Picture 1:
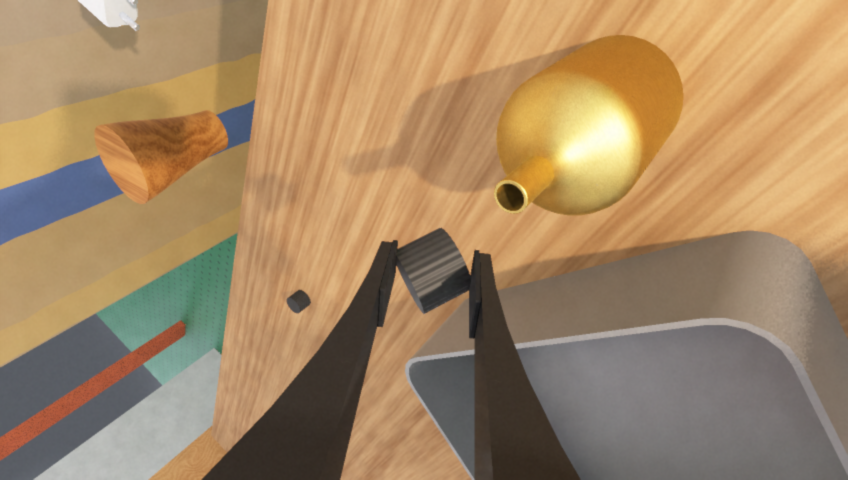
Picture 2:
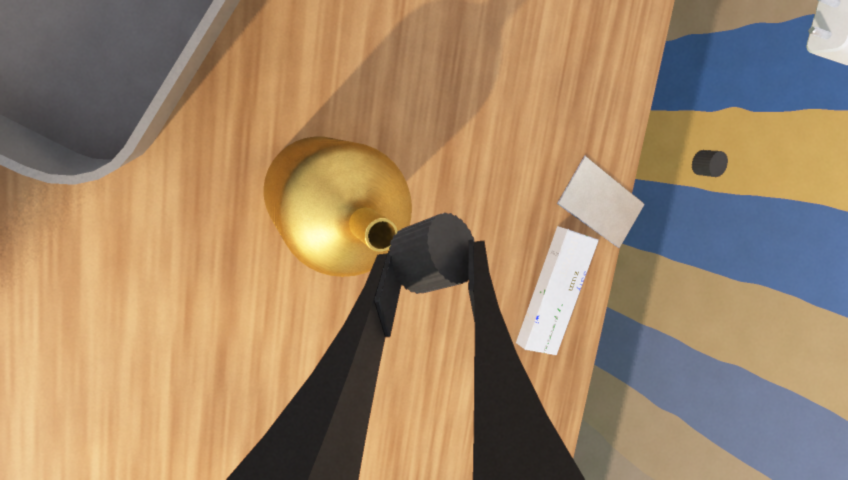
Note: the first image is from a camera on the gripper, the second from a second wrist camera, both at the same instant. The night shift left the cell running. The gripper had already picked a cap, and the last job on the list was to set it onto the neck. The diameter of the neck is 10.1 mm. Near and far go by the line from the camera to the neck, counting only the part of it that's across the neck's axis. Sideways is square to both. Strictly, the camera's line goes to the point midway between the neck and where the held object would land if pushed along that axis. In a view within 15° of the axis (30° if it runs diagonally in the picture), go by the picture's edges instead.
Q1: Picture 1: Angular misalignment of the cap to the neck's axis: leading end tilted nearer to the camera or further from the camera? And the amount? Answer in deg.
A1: Nearer, 32°
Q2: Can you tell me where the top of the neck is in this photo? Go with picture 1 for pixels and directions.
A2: (510, 197)
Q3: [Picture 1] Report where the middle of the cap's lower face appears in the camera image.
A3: (455, 258)
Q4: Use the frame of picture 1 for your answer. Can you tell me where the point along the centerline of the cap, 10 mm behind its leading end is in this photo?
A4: (417, 278)
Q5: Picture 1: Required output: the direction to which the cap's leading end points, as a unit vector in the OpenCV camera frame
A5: [0.88, -0.44, 0.16]
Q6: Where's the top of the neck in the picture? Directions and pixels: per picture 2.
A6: (381, 235)
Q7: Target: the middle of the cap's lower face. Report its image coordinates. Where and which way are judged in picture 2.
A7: (415, 260)
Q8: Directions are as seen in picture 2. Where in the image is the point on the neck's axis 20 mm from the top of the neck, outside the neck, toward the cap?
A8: (406, 252)
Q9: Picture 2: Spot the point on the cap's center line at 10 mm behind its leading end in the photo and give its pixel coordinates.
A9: (445, 250)
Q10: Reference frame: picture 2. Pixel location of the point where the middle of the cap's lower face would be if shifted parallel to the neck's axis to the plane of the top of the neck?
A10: (376, 232)
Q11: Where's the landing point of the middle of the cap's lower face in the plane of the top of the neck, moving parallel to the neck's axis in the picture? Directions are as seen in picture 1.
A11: (513, 203)
